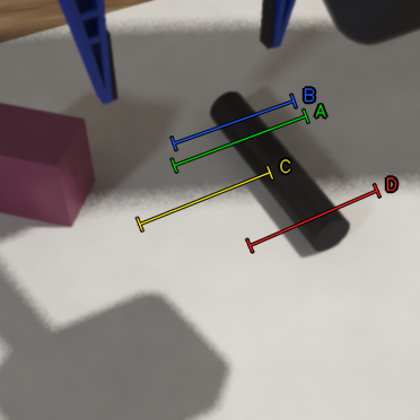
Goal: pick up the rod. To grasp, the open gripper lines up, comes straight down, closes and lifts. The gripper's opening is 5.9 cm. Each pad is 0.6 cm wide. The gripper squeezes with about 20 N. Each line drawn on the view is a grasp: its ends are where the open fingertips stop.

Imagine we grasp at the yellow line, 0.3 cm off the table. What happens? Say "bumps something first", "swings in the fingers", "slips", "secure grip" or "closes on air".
bumps something first
